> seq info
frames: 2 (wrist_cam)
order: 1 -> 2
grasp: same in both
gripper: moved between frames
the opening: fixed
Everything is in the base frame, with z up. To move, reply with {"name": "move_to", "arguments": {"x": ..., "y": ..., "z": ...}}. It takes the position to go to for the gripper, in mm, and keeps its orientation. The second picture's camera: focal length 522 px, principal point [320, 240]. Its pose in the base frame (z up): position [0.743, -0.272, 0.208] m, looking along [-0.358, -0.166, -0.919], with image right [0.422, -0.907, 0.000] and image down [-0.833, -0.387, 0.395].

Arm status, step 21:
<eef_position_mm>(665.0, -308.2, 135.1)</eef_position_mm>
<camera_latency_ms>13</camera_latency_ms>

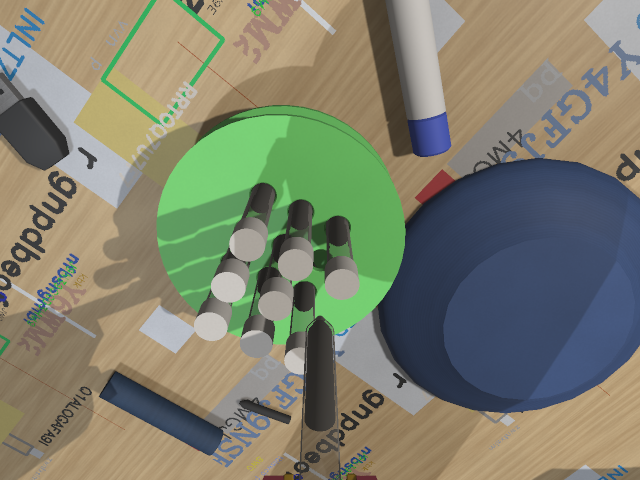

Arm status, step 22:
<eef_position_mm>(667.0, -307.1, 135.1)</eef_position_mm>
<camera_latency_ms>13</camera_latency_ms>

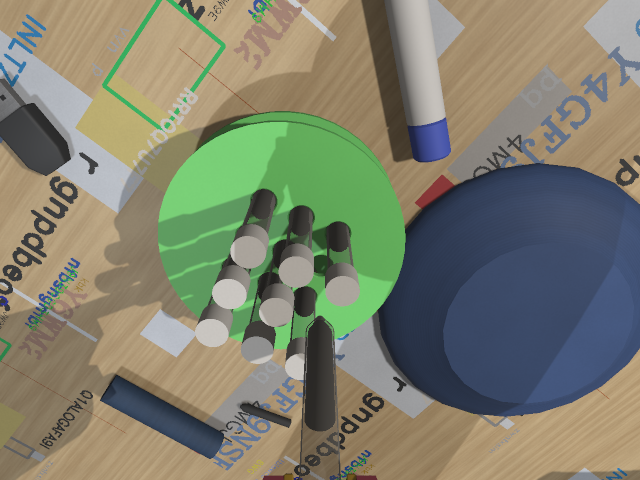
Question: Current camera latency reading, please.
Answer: 13 ms
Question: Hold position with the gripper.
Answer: {"name": "move_to", "arguments": {"x": 667.0, "y": -307.1, "z": 135.1}}
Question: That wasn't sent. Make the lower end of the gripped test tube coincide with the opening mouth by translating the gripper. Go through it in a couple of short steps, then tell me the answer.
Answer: Now at (667.0, -307.1, 135.1)
Move by (-1.5, -1.1, -39.2)
x: 667.0 - 1.5 = 665.5
y: -307.1 - 1.1 = -308.2
z: 135.1 - 39.2 = 95.9
Final answer: {"name": "move_to", "arguments": {"x": 665.5, "y": -308.2, "z": 95.9}}
